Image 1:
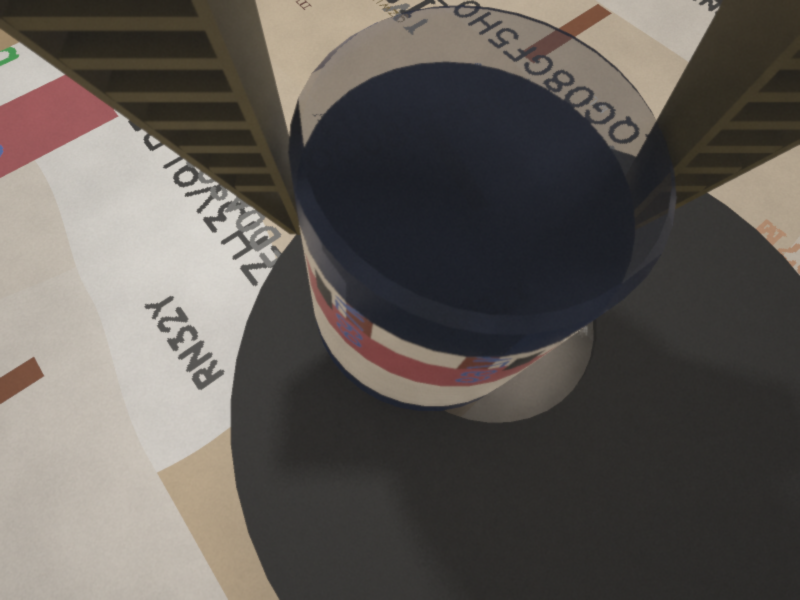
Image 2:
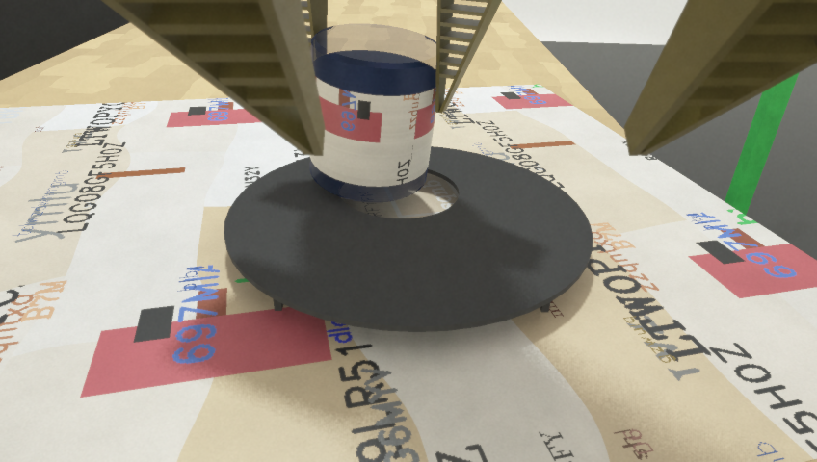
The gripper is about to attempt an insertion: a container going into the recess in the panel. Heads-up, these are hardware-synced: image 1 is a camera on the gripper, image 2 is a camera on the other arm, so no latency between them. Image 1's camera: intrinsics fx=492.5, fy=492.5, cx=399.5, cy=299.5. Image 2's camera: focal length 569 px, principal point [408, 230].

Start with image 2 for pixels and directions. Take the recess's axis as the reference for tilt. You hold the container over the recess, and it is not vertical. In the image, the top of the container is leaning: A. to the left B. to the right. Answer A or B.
B
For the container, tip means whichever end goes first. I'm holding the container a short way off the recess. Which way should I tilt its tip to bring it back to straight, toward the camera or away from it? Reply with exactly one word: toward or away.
toward
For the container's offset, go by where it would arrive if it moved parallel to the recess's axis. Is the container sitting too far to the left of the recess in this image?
Yes
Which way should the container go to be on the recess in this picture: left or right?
right
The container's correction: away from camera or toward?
Toward the camera.
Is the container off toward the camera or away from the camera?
away from the camera
